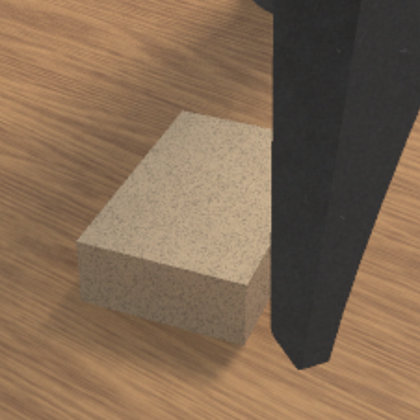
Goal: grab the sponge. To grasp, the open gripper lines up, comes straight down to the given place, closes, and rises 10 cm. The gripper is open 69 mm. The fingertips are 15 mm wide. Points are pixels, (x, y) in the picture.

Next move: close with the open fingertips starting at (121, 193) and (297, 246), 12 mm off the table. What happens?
It's held firmly, and lifts cleanly.
